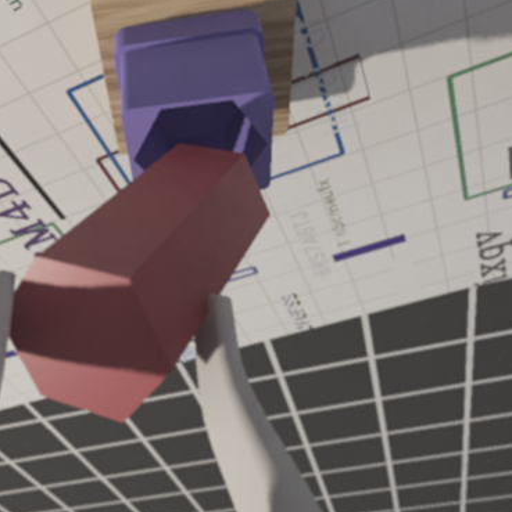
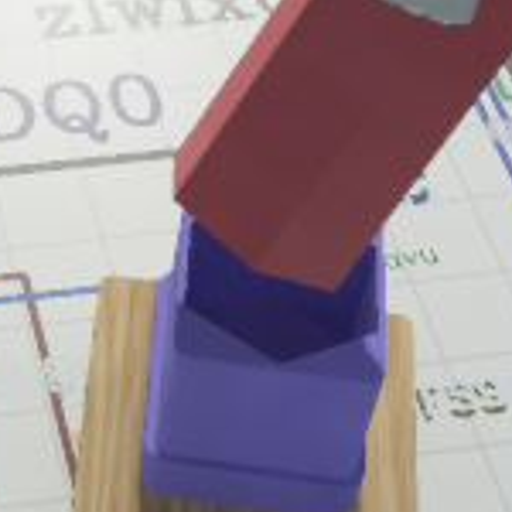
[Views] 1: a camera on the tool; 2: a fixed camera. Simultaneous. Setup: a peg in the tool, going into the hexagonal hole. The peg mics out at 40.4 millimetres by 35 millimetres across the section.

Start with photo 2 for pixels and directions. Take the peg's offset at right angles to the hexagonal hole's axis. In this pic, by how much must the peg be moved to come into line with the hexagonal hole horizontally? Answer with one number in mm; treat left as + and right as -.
-7.8 mm

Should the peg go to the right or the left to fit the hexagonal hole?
It should go to the right.

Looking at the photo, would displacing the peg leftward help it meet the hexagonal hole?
No

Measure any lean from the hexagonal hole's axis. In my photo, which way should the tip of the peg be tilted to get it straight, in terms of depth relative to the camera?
Away from the camera

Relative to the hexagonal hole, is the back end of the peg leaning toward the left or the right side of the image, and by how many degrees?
Toward the right side, 20.7 degrees

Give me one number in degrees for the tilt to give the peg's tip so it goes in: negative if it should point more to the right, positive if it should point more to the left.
-20.7°

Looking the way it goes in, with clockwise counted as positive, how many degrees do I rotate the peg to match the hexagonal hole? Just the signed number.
-5.4

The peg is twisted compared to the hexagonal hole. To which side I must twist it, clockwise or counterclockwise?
Counterclockwise
